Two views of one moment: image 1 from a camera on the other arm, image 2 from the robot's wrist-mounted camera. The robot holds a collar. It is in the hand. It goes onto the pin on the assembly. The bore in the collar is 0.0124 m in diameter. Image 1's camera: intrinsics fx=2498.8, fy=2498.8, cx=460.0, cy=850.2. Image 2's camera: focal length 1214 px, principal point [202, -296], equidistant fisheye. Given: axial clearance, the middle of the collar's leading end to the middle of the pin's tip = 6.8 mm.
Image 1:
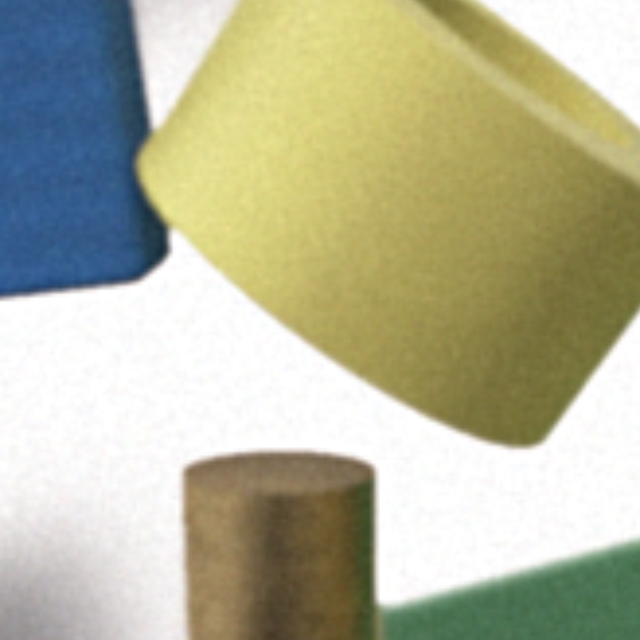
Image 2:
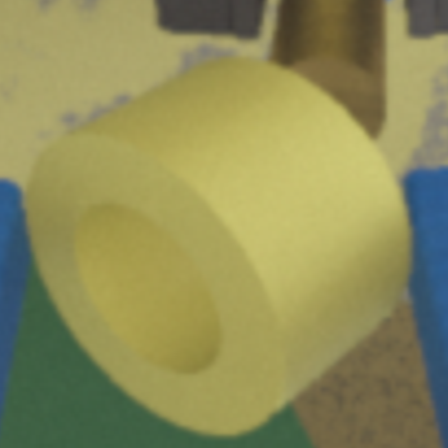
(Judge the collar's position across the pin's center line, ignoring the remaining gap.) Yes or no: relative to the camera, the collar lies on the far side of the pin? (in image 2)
Yes
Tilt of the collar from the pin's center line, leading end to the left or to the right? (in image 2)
Right
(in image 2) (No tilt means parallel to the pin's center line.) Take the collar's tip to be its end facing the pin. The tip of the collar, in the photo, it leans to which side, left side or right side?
right
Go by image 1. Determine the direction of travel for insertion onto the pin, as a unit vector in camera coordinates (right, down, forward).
[0.00, 0.93, 0.37]
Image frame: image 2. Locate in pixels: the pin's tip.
[323, 111]
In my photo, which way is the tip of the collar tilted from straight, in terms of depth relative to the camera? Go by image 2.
Toward the camera
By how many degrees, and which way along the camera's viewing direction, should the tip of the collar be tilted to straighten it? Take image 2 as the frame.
1.9° away from the camera
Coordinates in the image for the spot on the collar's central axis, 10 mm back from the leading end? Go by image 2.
[175, 270]
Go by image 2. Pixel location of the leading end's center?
[278, 200]
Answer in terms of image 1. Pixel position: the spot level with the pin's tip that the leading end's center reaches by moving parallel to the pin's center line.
[348, 455]
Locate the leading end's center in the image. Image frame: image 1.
[346, 302]
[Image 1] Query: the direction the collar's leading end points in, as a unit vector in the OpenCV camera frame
[-0.57, 0.73, 0.37]
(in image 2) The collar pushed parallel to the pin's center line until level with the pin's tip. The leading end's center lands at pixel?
[286, 144]
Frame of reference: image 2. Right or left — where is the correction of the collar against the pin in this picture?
Right
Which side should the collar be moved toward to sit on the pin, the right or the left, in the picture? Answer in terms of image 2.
right
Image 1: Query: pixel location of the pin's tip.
[279, 469]
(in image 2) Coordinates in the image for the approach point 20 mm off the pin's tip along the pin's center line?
[307, 295]
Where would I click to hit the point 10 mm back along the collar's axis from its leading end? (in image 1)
[476, 110]
